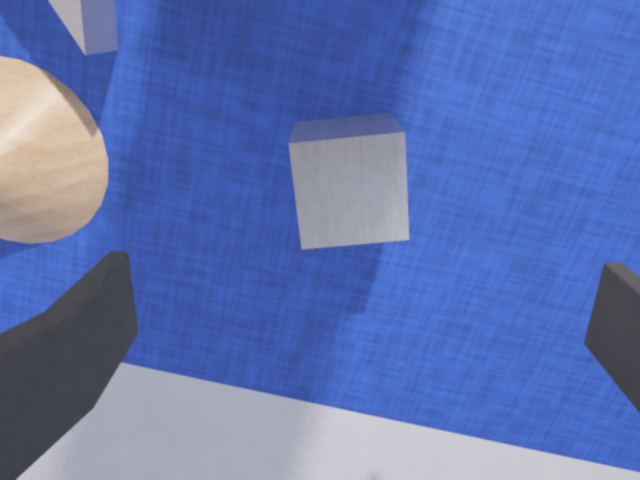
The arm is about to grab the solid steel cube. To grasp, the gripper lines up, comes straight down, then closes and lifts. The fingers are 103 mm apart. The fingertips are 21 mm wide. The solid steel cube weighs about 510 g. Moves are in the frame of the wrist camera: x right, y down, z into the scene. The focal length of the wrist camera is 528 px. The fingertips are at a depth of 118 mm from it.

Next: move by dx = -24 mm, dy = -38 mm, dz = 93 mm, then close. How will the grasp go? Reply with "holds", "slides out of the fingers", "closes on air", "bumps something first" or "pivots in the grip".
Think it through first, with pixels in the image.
Open fingertips: (156, 175) and (413, 181)
Their height above the table: 18 mm
Way in: clear.
The fingers overlap it by 23 mm from their tips.
Width at the pads: 39 mm
Once gripped, the pads press on it head-on.
Weight: about 510 g
Center of mass: (348, 177), 2 mm horizontally from the middle of where it's gripped
The pads can hold that.
Answer: holds

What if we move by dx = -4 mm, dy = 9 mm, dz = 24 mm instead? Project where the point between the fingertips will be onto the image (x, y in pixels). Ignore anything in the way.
(340, 324)

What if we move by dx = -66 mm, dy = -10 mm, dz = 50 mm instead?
(142, 250)

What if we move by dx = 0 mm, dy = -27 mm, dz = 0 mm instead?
(365, 181)

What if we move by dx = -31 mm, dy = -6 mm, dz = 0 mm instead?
(226, 271)
